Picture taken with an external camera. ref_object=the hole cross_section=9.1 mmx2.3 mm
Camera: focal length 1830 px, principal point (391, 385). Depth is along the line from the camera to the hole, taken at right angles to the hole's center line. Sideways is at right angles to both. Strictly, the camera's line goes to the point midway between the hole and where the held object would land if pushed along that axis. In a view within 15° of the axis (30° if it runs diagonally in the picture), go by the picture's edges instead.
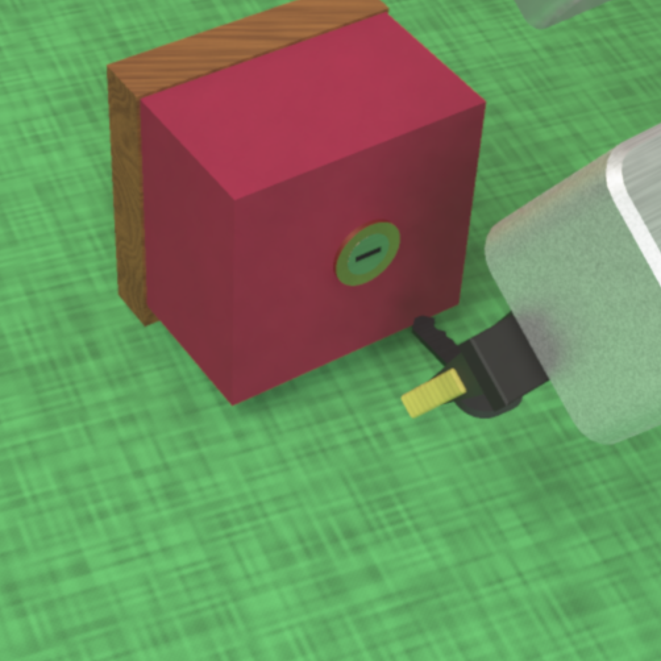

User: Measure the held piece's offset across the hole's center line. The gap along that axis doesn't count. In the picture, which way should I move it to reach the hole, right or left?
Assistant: right
